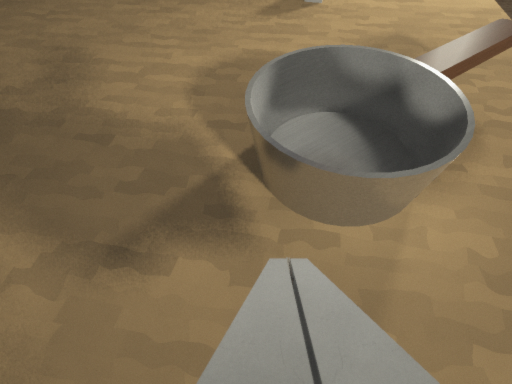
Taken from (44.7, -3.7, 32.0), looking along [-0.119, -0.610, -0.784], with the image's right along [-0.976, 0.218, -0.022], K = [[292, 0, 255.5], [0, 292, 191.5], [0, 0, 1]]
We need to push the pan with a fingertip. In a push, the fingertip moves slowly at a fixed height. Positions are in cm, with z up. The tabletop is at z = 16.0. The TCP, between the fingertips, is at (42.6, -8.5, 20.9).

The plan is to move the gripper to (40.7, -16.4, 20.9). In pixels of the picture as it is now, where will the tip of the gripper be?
(279, 130)

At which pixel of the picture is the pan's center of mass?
(351, 134)

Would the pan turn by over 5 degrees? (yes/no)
yes
